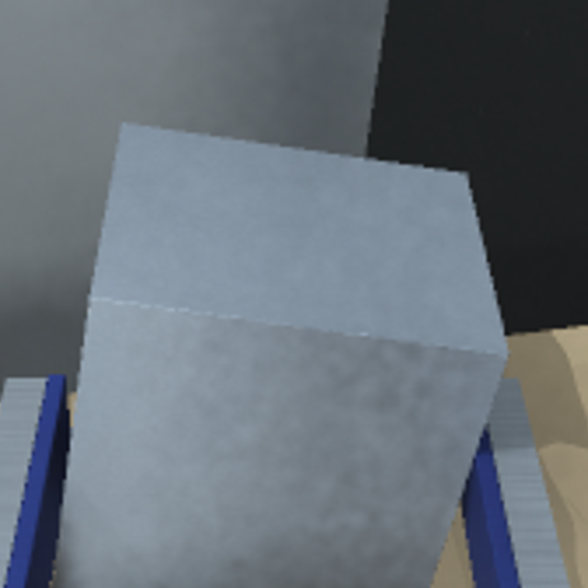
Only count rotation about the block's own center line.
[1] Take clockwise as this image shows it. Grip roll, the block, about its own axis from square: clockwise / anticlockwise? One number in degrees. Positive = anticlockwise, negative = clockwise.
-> -10
